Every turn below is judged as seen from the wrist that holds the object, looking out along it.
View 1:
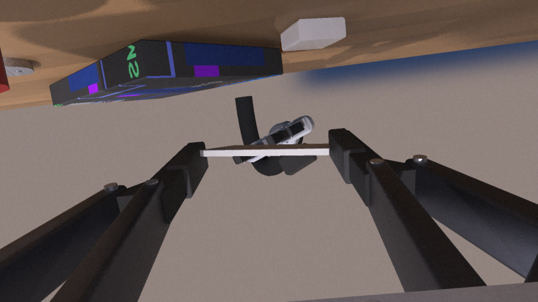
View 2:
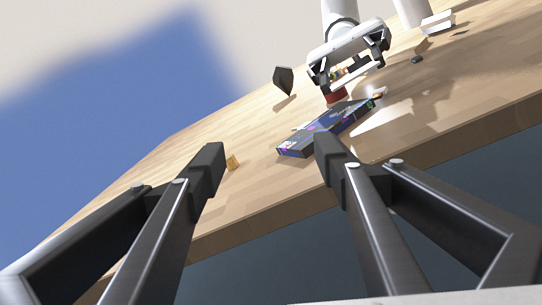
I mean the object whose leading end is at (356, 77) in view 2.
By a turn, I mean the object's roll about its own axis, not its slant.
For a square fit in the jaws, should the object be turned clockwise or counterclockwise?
Counterclockwise
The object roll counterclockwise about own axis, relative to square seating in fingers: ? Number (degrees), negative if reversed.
-4
